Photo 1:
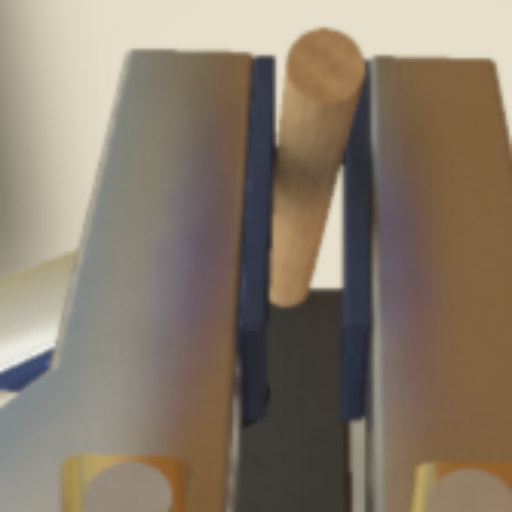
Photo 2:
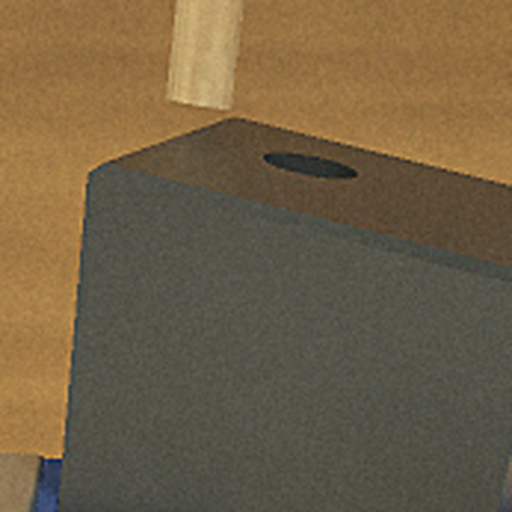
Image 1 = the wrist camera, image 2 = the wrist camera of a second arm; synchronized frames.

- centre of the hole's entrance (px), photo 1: (235, 394)
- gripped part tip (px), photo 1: (286, 282)
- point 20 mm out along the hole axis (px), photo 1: (203, 371)
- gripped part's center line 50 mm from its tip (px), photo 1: (317, 108)
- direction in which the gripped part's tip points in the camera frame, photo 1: [-0.08, 0.20, 0.98]
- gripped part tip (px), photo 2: (198, 104)
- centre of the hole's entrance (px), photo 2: (310, 165)
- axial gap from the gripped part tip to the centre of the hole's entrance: 1.1 mm
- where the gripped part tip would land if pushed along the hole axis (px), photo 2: (196, 121)
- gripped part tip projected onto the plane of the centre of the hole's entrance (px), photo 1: (287, 284)
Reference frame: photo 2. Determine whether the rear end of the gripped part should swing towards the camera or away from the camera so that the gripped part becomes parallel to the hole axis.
towards
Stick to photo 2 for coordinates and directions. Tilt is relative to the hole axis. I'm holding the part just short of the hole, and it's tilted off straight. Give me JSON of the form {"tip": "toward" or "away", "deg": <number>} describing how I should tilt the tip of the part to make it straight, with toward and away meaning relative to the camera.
{"tip": "away", "deg": 8}
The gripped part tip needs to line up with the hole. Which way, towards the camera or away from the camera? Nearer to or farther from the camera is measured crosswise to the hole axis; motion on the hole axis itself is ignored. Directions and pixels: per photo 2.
towards
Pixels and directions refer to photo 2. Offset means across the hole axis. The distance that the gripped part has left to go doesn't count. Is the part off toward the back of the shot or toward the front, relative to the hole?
Toward the back
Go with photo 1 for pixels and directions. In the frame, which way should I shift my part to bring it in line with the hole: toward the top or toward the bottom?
bottom
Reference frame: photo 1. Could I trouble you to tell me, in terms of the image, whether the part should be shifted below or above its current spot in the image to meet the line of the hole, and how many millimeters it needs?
Below, 10.3 mm
